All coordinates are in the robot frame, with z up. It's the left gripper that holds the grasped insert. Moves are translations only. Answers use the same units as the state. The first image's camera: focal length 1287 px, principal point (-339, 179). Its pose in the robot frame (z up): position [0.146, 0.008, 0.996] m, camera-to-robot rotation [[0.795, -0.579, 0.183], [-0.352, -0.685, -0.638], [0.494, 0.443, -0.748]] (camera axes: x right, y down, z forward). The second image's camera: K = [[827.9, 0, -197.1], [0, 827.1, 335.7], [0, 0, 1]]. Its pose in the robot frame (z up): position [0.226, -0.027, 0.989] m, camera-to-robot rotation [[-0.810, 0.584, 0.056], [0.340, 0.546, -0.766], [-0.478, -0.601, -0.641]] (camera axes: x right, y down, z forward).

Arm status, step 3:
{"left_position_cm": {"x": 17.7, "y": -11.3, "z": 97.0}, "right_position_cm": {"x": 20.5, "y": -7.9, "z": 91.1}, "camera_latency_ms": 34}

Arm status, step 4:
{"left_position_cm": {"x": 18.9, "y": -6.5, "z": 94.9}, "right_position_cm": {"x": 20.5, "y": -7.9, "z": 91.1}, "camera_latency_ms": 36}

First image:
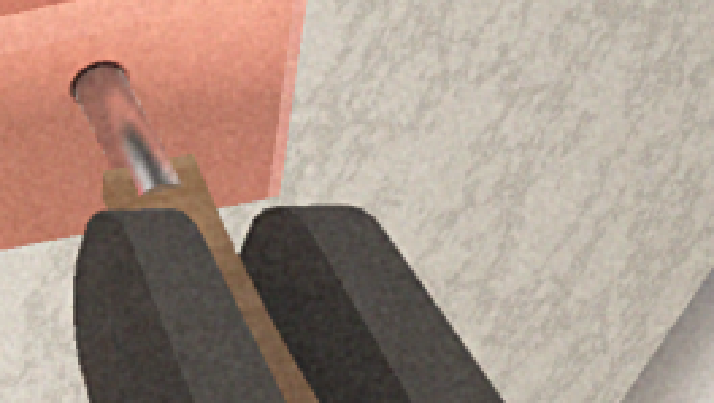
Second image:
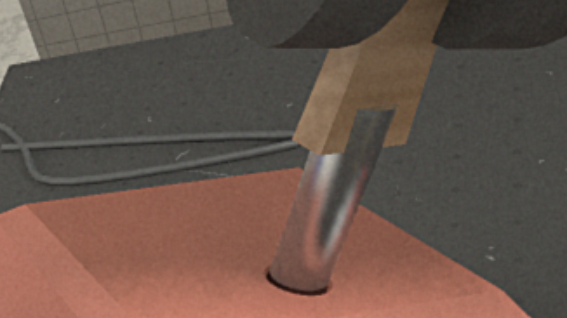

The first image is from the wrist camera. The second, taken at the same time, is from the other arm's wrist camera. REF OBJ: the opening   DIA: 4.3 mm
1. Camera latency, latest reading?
36 ms
